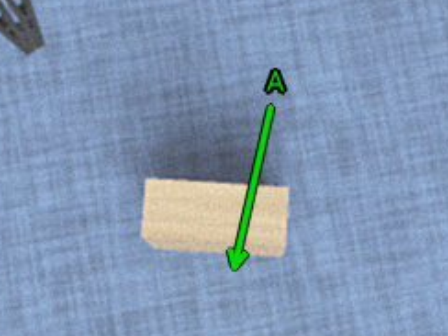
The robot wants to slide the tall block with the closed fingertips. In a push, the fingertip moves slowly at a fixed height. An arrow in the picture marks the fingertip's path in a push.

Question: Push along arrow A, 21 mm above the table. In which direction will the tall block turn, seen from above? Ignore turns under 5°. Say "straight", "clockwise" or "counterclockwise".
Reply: clockwise
